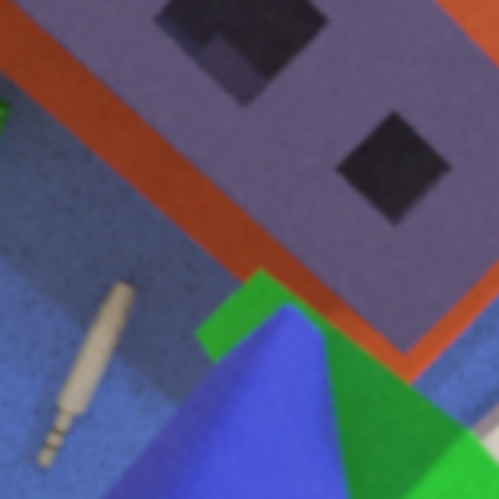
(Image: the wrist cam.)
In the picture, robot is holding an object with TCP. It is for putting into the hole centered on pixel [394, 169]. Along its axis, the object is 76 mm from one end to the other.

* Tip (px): (258, 330)
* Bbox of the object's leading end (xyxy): [194, 268, 319, 391]
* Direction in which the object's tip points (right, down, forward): [-0.35, -0.09, 0.93]
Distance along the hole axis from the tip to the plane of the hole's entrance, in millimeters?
Hard to tell from nearly end-on: roughly 18 to 36 mm. A look from the side would settle it.
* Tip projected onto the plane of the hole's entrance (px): (254, 279)
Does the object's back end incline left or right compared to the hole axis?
Right
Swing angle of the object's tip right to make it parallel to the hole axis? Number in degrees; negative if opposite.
8.8
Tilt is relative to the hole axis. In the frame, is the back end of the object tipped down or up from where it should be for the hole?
up
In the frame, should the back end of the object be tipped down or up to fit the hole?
down
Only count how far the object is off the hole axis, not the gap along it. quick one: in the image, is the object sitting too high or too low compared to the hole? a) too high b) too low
b
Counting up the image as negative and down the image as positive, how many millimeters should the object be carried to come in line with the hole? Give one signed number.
-16 mm
